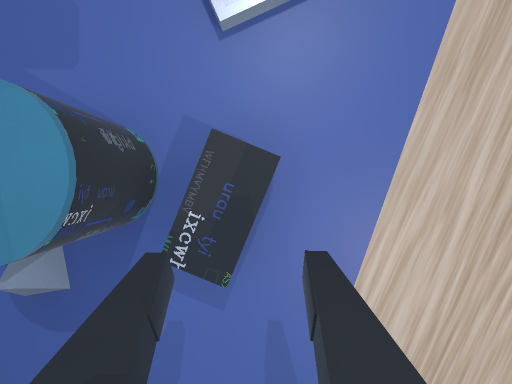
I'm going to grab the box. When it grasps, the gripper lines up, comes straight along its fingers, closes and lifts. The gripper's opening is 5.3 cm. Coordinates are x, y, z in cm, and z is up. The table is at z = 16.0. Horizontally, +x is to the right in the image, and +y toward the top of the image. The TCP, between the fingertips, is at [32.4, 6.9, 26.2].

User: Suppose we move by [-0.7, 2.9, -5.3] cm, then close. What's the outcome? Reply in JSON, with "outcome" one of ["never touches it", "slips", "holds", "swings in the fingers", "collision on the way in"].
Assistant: {"outcome": "collision on the way in"}

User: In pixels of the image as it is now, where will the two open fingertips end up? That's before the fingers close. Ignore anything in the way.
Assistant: [183, 188] and [278, 187]

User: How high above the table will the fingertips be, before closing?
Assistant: 4.9 cm

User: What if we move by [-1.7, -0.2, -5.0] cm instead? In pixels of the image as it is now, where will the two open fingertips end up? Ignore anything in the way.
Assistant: [165, 245] and [261, 244]

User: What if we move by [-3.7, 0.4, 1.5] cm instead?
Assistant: [57, 263] and [205, 262]

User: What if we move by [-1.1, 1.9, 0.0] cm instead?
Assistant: [143, 218] and [275, 217]

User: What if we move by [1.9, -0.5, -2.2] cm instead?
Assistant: [225, 265] and [339, 264]

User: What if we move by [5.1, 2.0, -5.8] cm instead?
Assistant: [286, 205] and [380, 204]

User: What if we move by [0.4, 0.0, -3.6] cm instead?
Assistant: [199, 247] and [303, 246]

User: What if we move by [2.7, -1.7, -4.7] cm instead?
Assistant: [244, 274] and [342, 273]
